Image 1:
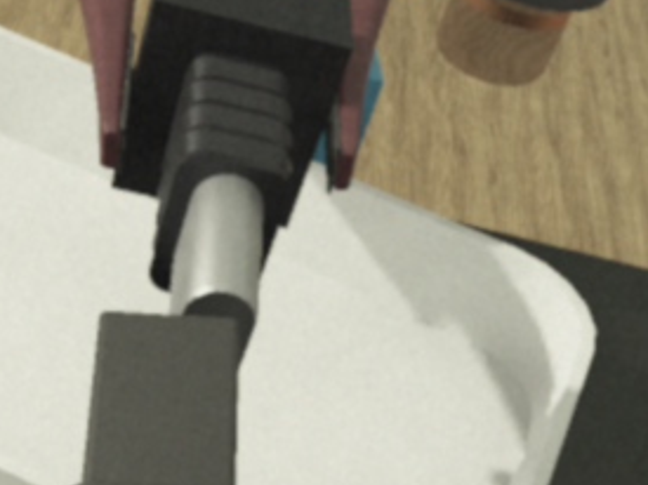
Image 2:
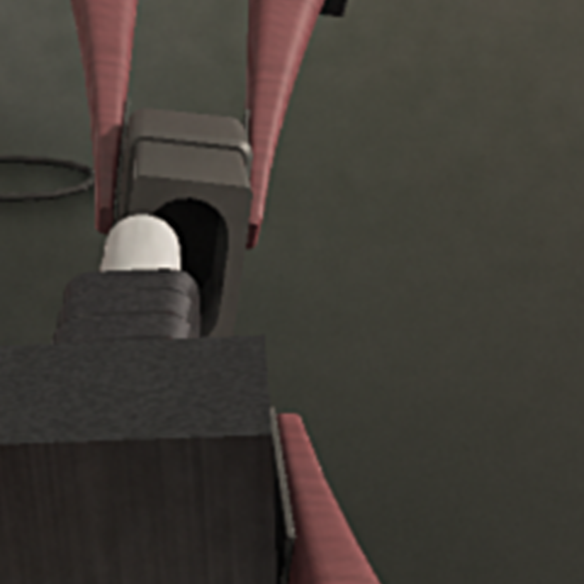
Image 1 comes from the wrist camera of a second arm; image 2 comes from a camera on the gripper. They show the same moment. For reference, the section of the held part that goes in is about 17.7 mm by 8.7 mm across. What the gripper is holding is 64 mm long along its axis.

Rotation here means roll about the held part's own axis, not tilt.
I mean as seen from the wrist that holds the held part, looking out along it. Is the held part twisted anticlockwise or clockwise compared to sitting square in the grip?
Anticlockwise

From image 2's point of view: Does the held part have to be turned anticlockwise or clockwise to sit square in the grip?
Clockwise
